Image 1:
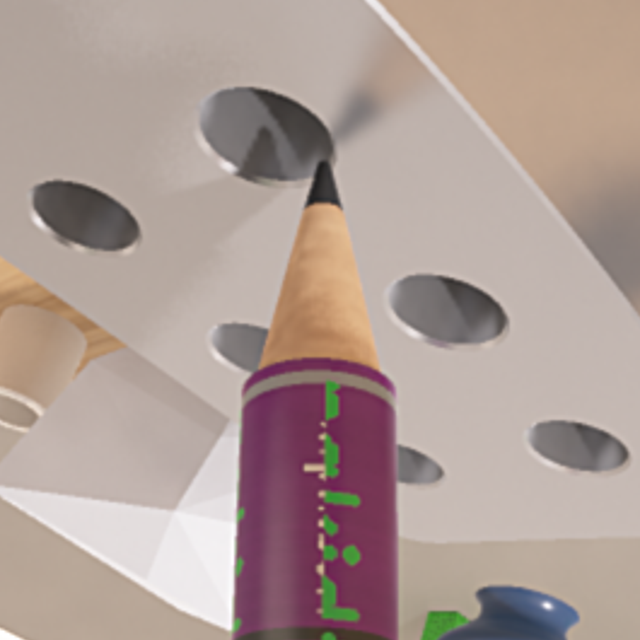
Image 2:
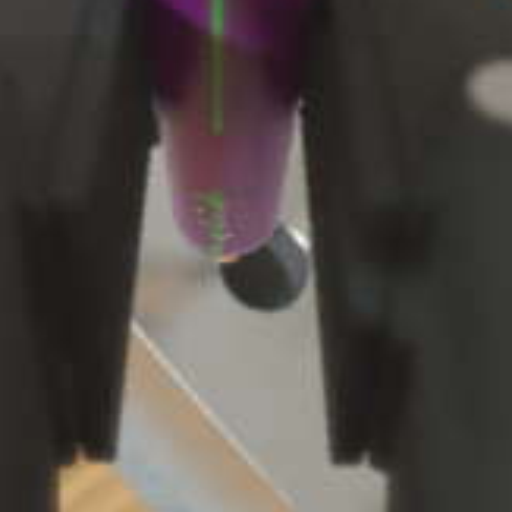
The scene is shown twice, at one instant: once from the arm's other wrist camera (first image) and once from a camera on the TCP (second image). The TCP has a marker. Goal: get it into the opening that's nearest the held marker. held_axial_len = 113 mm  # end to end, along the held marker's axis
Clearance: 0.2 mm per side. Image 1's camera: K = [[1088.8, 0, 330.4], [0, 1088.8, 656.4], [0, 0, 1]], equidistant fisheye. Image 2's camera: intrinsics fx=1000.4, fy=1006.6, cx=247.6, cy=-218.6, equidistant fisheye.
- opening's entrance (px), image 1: (263, 139)
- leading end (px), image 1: (324, 164)
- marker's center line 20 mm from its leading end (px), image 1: (319, 374)
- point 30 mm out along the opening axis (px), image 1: (137, 445)
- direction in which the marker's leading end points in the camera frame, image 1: [0.01, -0.97, 0.23]
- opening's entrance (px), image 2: (266, 265)
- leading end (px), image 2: (225, 260)
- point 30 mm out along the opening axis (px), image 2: (356, 196)
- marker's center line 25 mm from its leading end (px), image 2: (226, 195)
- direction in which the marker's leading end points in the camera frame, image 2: [-0.02, 0.68, 0.73]
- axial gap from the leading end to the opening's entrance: 1 mm
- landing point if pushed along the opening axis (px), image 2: (222, 263)
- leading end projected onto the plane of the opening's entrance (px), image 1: (328, 153)
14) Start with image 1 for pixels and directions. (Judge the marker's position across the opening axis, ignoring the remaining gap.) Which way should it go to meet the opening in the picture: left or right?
Left
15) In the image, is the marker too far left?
No
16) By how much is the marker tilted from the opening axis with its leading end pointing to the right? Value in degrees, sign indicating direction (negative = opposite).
-15
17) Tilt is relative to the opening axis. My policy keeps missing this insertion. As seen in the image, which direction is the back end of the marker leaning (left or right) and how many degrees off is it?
Right, 15 degrees
